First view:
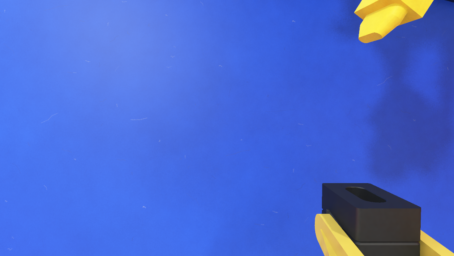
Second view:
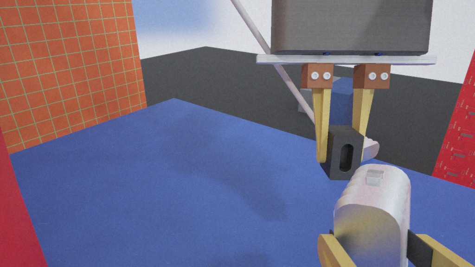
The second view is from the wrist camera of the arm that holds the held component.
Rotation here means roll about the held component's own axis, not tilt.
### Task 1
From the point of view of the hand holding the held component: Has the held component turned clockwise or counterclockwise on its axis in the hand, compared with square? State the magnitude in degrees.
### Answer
7 degrees counterclockwise

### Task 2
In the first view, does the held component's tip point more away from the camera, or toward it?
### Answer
Toward
